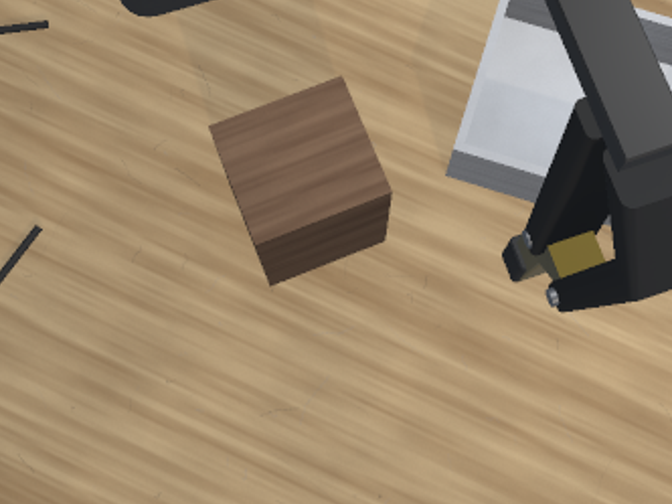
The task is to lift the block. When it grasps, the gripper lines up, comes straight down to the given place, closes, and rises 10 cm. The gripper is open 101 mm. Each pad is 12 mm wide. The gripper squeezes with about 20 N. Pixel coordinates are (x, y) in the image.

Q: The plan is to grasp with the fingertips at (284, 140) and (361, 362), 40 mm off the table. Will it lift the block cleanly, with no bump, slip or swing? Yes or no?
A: No
